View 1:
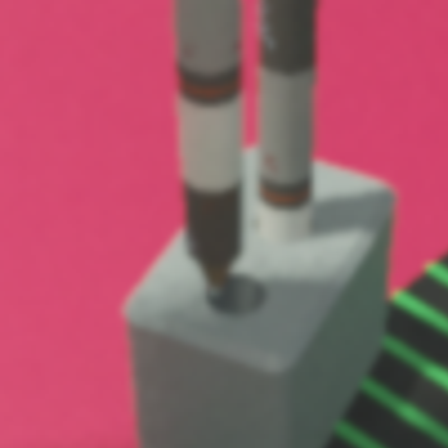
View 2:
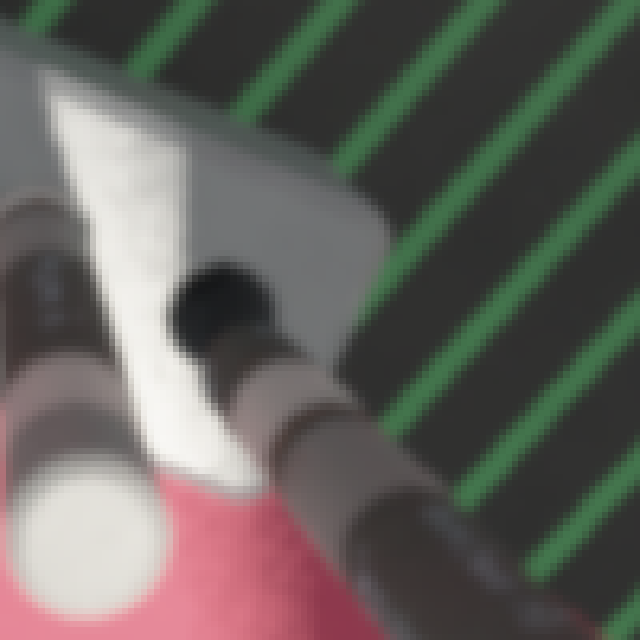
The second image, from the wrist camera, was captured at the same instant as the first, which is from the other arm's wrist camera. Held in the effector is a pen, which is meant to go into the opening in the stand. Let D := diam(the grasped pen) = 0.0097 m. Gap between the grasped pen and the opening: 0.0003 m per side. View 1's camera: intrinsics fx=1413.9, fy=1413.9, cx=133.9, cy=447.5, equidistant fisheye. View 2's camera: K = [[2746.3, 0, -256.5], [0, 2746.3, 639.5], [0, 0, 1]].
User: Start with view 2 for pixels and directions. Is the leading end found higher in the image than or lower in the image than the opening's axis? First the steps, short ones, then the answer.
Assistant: Leading end at (229, 350), opening at (221, 317)
Gap along the axis ≈ 0.2 mm
Pushed straight in, it lands at (229, 350)
Its miss has a component of 33.6 px toward the bottom of the picture
Scale that way ≈ 10.29 px/mm
Offset = 33.6 / 10.29 = 3.3 mm
Final answer: Lower

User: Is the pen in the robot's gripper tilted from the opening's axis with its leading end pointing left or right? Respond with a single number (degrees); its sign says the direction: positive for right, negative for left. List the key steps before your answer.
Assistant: Leading end at (229, 350)
50 mm back along its center line: (337, 471)
If it were straight, that would be at (289, 475)
The difference has a component of 47.7 px right
At about 12.83 px/mm, that's 47.7 / 12.83 = 3.7 mm
Its rear end leans asin(3.7 / 50) = 4° that way, so its leading end points left
Final answer: -4

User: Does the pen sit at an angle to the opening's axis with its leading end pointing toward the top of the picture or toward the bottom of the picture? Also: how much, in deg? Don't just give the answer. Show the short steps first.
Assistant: Leading end at (229, 350)
50 mm back along its center line: (337, 471)
If it were straight, that would be at (289, 475)
The difference has a component of 3.7 px toward the top of the picture
At about 12.36 px/mm, that's 3.7 / 12.36 = 0.3 mm
Its rear end leans asin(0.3 / 50) = 0° that way
Final answer: 0°

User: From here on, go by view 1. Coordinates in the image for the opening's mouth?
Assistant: (236, 292)

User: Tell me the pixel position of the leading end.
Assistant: (216, 295)

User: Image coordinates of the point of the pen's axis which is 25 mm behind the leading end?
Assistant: (213, 188)

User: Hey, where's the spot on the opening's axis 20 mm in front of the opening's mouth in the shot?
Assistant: (235, 202)

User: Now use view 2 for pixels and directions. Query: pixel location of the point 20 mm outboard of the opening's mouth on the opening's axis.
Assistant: (241, 358)

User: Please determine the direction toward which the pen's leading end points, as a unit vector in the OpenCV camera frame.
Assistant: [0.00, -0.29, 0.96]

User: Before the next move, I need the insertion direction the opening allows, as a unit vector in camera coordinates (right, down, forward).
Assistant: [0.07, -0.30, 0.95]

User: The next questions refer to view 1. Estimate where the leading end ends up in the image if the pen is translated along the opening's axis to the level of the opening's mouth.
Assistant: (216, 295)
